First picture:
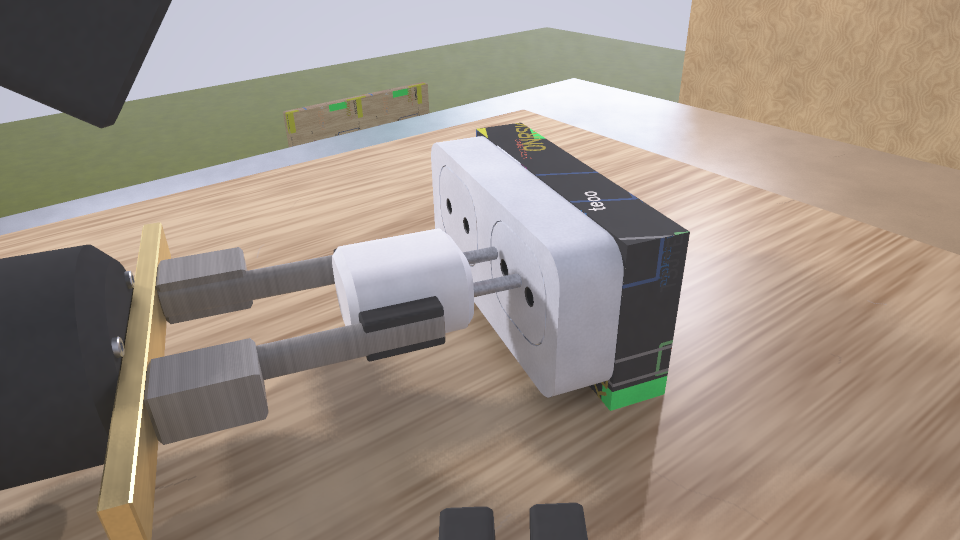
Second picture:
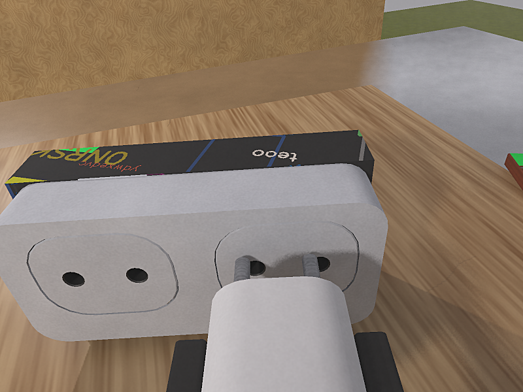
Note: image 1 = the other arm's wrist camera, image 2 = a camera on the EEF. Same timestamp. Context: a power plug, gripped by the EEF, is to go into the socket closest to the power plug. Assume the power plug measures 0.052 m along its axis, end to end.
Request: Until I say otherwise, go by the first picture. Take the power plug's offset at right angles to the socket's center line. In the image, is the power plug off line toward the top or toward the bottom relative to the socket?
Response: Toward the top
